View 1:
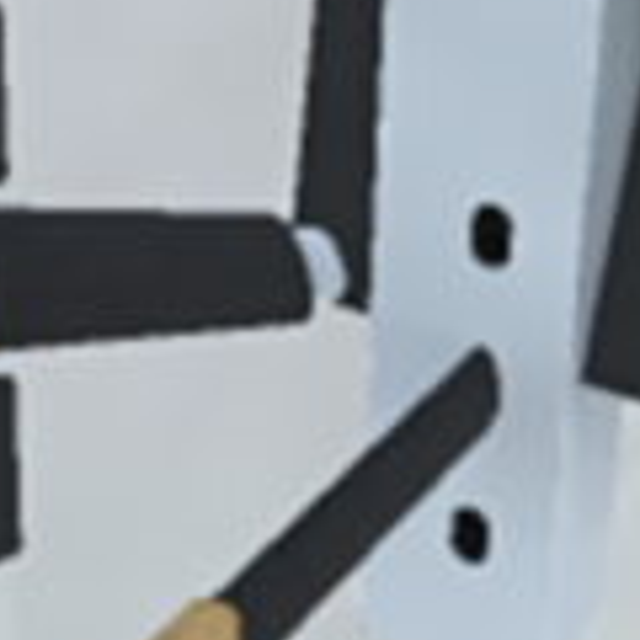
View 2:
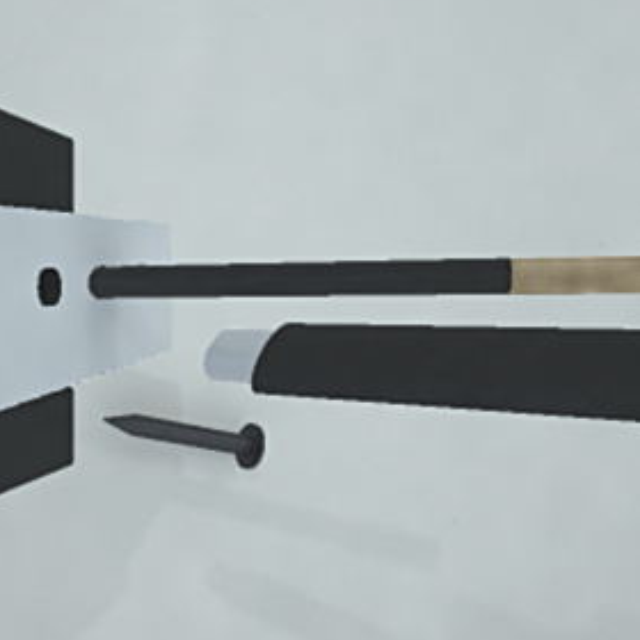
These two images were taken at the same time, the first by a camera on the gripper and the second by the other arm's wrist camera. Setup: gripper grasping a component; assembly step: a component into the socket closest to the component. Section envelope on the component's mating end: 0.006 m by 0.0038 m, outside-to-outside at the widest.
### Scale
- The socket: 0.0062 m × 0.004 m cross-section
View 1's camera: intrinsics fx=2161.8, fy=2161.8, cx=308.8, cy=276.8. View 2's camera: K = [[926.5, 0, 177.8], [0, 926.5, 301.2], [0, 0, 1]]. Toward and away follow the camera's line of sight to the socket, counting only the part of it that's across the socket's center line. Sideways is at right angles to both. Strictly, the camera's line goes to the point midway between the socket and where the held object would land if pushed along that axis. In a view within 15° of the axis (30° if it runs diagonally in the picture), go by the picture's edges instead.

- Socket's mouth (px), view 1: (491, 236)
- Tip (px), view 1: (318, 267)
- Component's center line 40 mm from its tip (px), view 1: (46, 276)
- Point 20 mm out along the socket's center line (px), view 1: (386, 327)
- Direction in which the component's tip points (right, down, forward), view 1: [0.42, -0.02, 0.91]
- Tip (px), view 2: (220, 355)
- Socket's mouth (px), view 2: (49, 287)
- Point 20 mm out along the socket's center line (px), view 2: (237, 284)
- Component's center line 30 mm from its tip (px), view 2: (544, 369)
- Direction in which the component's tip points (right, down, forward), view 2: [-0.79, 0.00, 0.61]
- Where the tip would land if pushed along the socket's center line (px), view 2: (39, 353)
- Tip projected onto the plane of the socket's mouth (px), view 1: (422, 187)
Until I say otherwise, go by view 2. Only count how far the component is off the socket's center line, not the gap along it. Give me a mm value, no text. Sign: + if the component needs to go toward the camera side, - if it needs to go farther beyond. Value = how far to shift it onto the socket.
-2.5
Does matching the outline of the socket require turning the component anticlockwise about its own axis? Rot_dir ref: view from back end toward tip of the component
No
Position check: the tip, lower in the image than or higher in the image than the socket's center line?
Lower
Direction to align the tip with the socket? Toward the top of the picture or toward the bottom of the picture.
Up
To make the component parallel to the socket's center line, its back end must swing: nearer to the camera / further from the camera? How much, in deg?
Further, 21 degrees
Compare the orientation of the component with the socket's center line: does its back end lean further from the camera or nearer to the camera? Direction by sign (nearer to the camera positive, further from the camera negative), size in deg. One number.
21
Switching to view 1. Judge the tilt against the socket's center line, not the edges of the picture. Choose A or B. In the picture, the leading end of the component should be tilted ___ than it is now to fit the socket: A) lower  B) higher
B
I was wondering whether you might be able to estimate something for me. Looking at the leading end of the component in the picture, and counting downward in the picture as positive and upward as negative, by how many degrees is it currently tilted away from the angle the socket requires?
+14°
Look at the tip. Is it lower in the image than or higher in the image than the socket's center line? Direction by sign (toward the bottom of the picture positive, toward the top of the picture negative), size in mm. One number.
-6.9
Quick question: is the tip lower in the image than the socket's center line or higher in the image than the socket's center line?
Higher
